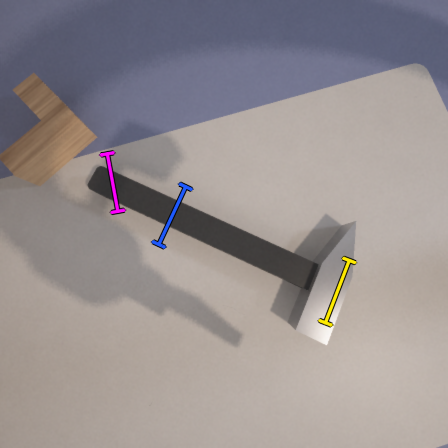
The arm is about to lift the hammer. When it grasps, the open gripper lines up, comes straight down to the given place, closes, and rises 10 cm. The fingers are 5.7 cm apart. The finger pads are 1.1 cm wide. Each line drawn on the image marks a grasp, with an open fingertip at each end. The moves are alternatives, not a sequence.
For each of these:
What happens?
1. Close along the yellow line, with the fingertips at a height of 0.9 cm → A finger hits the hammer on the way in.
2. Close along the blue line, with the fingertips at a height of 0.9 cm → It swings in the fingers, since they grip too far from its center of mass.
